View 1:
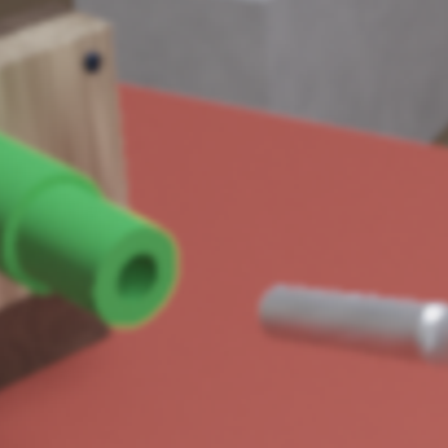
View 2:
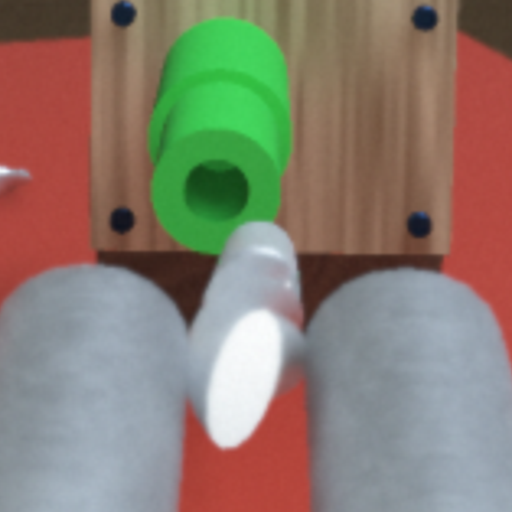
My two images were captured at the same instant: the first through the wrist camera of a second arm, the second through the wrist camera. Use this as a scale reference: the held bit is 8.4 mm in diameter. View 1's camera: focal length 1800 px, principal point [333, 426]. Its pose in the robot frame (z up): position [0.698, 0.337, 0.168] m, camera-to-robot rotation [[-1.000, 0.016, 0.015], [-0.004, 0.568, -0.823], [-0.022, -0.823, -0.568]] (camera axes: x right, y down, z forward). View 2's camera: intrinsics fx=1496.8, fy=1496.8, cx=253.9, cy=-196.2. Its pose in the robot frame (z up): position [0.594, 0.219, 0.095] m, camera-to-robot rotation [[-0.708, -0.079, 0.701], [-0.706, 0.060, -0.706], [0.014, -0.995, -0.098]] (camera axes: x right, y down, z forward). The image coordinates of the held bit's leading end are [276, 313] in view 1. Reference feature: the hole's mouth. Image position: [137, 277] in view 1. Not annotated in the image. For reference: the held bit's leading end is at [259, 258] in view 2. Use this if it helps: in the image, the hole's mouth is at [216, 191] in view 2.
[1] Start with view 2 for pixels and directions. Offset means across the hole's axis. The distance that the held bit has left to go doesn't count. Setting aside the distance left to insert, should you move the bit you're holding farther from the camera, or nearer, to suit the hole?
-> Farther
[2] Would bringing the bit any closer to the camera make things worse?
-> Yes
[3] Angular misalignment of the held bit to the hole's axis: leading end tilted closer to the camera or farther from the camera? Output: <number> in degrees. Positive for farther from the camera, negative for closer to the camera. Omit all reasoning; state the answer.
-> 17.5
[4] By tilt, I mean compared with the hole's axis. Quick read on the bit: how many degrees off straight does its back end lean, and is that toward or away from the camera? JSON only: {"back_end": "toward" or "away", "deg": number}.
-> {"back_end": "toward", "deg": 17.5}
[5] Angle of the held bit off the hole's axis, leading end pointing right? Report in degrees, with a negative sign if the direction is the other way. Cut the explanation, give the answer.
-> 1.4
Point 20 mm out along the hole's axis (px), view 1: [220, 321]
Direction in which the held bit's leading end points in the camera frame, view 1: [-0.65, -0.13, 0.75]
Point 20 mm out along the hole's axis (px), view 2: [211, 250]
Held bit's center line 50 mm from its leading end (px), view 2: [252, 313]
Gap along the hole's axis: 0.0269 m
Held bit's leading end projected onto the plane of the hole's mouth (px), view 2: [258, 177]
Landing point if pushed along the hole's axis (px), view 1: [163, 254]
